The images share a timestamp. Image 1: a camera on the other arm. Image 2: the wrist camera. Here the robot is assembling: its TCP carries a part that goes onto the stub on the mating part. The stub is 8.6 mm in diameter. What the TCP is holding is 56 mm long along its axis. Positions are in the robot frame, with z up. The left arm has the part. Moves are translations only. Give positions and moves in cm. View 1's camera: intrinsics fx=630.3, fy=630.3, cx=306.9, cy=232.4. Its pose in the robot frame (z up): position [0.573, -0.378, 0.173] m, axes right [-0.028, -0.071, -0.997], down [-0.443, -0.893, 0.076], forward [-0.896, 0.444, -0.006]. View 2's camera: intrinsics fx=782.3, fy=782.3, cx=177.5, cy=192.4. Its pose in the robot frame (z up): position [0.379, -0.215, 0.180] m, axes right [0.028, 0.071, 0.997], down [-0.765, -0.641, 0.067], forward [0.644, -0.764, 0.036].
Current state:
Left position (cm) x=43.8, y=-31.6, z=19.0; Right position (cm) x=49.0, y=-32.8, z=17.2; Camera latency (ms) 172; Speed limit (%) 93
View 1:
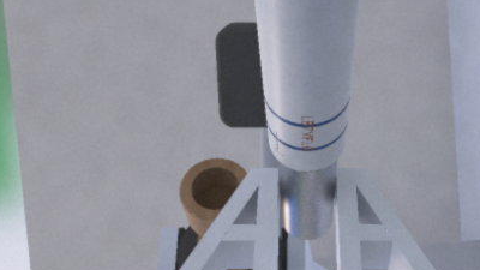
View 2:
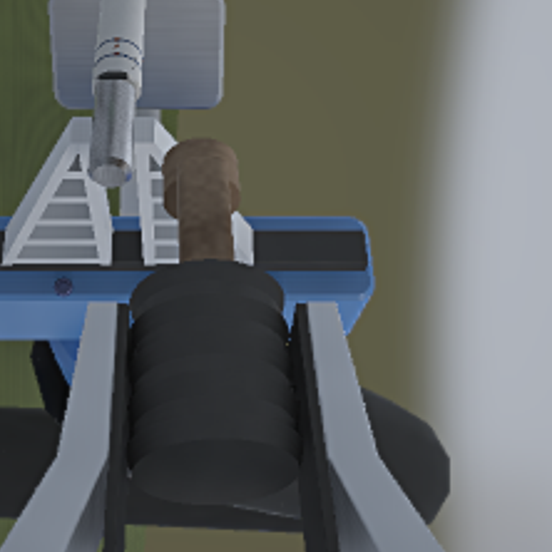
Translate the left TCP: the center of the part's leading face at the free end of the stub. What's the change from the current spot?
x=0.4, y=-1.0, z=-1.6
